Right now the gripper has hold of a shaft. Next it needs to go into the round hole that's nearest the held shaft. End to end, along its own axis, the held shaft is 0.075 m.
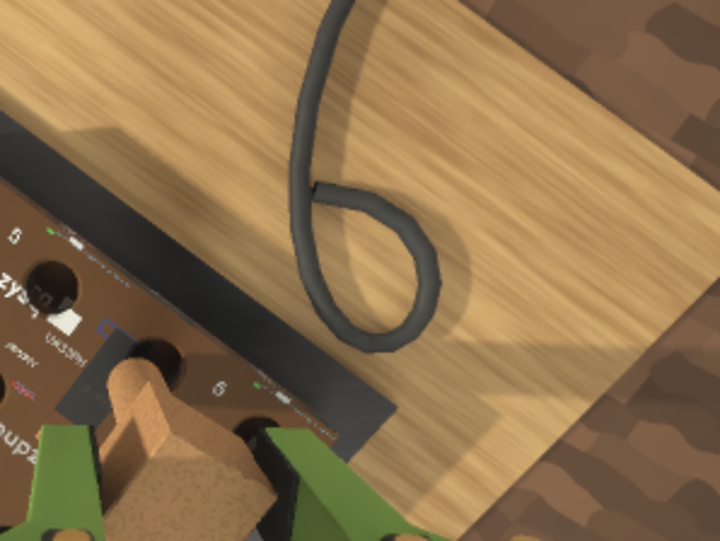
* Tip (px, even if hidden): (134, 382)
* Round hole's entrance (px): (155, 366)
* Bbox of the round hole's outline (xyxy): [128, 339, 183, 392]
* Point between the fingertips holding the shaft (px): (172, 470)
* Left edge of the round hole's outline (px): (128, 365)
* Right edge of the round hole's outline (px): (183, 366)

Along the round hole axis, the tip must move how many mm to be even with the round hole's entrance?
Hard to tell when looking along the axis: probably 0 to 10 mm. A side view would settle it.
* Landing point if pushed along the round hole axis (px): (134, 378)
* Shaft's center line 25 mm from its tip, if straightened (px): (131, 404)

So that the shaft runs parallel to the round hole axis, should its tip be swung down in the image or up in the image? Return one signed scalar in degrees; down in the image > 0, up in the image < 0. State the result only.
6

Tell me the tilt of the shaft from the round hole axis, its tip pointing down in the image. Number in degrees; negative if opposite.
-6

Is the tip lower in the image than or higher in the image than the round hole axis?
Lower

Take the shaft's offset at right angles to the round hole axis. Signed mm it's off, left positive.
6 mm

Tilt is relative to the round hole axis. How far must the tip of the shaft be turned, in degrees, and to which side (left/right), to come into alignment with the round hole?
9 degrees, right
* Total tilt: 11°
